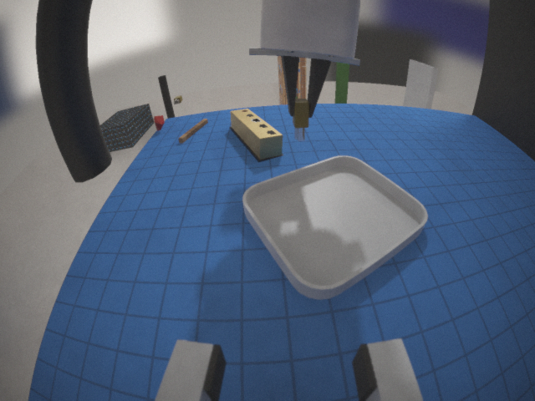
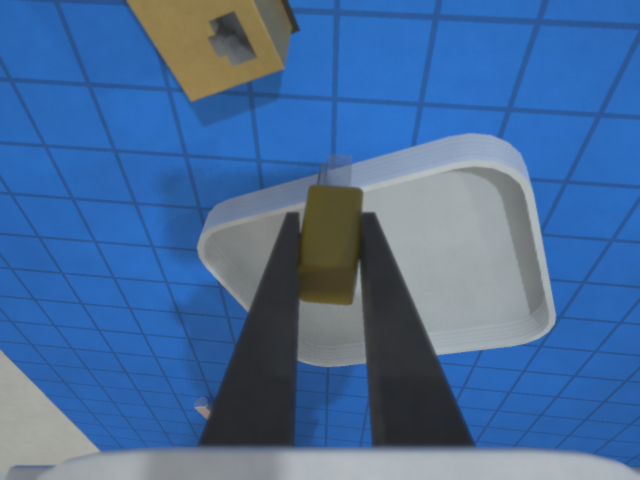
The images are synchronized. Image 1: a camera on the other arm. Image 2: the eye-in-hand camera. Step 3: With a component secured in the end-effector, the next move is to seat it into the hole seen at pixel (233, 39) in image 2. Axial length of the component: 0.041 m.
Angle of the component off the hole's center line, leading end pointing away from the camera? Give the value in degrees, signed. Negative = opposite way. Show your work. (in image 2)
Leading end at (339, 170)
30 mm back along its center line: (330, 249)
If it were straight, that would be at (339, 248)
The difference has a component of 2.8 px farther from the camera
At about 2.84 px/mm, that's 2.8 / 2.84 = 1.0 mm
Its rear end leans asin(1.0 / 30) = 2° that way, so its leading end points closer to the camera
Answer: -2

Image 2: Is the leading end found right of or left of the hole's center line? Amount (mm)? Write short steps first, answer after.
Leading end at (339, 170), hole at (233, 39)
Gap along the axis ≈ 7.2 mm
Pushed straight in, it lands at (339, 155)
Its miss has a component of 120.2 px right
Scale that way ≈ 3.73 px/mm
Offset = 120.2 / 3.73 = 32.2 mm
Answer: right, 32.2 mm

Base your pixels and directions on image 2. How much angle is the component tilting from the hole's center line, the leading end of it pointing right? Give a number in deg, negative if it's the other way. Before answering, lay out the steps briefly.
Leading end at (339, 170)
30 mm back along its center line: (330, 249)
If it were straight, that would be at (339, 248)
The difference has a component of 8.1 px left
At about 4.11 px/mm, that's 8.1 / 4.11 = 2.0 mm
Its rear end leans asin(2.0 / 30) = 4° that way, so its leading end points right
Answer: 4

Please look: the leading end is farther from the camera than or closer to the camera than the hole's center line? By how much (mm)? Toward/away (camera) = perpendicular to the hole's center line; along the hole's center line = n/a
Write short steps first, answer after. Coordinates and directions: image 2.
Image 2: leading end at (339, 170), hole at (233, 39)
Image 1: leading end at (300, 138), hole at (271, 132)
Let g be the gap along the axis, d the offset away from image 2's camera, and s the offset to the right in image 2
s ≈ 32.2 mm
In image 2 it looks 20.2 mm out along the axis: 0.45 g + 0.86 d - 0.25 s = 20.2
In image 1 it looks -5.4 mm out along the axis: 0.93 g - 0.38 d - 0.03 s = -5.4
Solving: g = 7.1 mm, d = 29.1 mm
Answer: farther, 29.1 mm

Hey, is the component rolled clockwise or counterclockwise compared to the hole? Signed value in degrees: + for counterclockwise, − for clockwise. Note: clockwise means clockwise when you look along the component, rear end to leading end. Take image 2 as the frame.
-21

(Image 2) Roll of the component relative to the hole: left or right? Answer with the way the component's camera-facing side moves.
right
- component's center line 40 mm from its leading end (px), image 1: (300, 101)
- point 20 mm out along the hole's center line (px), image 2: (218, 80)
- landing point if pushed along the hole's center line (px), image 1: (299, 144)

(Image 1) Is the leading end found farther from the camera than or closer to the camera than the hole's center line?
closer

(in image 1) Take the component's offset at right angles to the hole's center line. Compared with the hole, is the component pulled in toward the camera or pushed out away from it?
Pulled in
